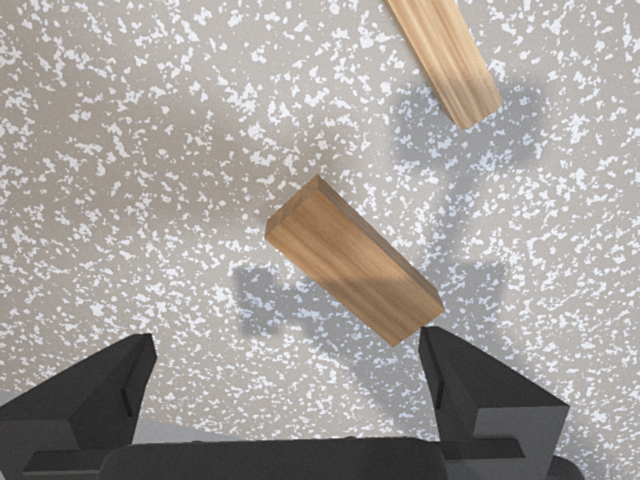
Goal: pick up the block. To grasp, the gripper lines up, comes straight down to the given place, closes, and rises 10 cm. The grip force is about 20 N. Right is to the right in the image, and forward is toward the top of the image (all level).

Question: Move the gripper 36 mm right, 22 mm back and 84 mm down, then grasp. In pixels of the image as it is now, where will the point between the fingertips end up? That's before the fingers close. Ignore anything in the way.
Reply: (364, 264)

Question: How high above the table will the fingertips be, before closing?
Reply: 9 mm

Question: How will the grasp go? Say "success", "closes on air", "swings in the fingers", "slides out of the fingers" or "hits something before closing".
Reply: success

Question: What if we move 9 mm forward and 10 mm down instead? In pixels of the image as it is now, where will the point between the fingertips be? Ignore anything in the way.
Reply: (287, 302)

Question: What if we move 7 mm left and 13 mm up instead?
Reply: (262, 370)

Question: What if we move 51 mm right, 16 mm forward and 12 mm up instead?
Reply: (450, 325)

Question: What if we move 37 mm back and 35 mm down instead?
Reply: (293, 353)

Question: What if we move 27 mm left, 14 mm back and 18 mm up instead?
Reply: (203, 415)

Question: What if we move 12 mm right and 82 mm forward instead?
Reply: (324, 95)

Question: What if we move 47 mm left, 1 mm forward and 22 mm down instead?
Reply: (166, 302)

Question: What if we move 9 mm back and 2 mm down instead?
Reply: (288, 357)
